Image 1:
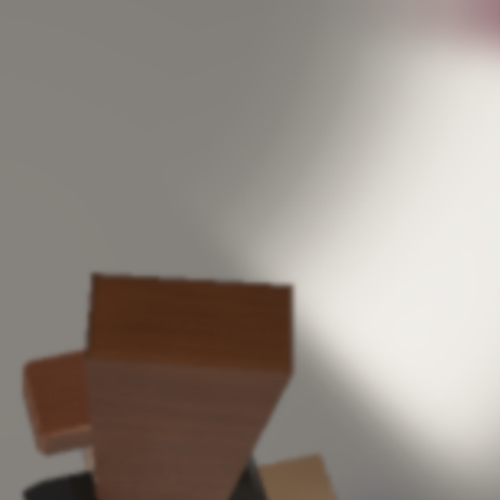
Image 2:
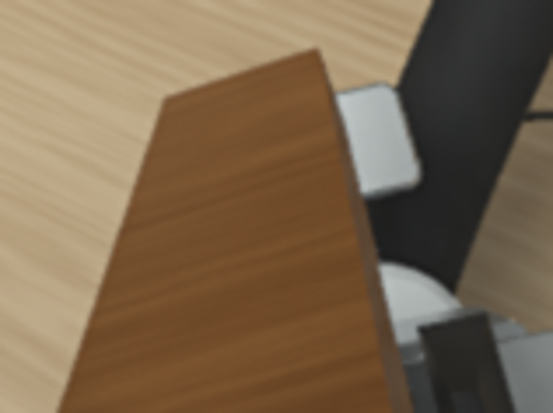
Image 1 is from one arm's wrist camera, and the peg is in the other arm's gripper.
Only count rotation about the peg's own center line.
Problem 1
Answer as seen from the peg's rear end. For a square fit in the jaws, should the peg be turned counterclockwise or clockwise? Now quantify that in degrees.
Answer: 18° clockwise
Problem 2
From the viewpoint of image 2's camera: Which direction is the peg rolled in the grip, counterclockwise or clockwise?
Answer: counterclockwise
